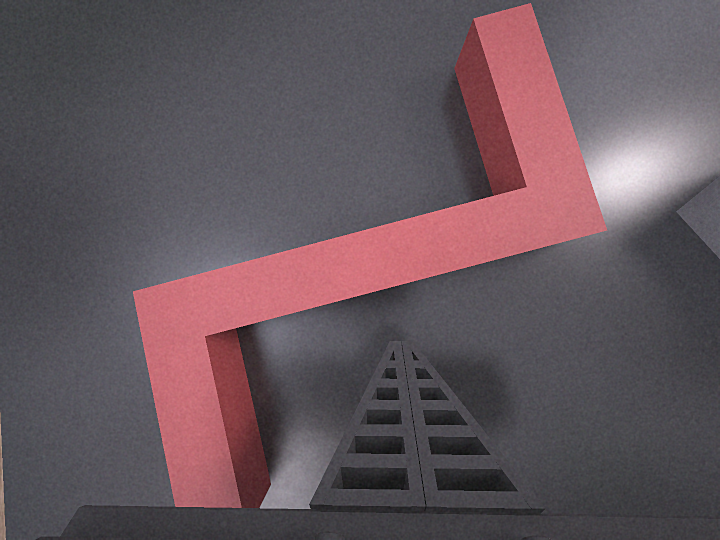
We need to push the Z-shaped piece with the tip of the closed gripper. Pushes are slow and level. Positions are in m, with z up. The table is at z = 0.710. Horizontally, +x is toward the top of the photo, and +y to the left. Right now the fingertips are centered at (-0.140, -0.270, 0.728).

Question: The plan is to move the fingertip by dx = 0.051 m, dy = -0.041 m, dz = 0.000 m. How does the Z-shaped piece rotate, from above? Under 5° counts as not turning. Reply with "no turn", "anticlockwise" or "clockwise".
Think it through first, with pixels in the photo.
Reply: The push goes from (400, 355) to (521, 202).
In the photo, it goes mostly up.
The center of mass is at (366, 264).
The push's line passes right of the center of mass.
Pushing up, right of the center of mass, turns it counterclockwise.
Answer: anticlockwise
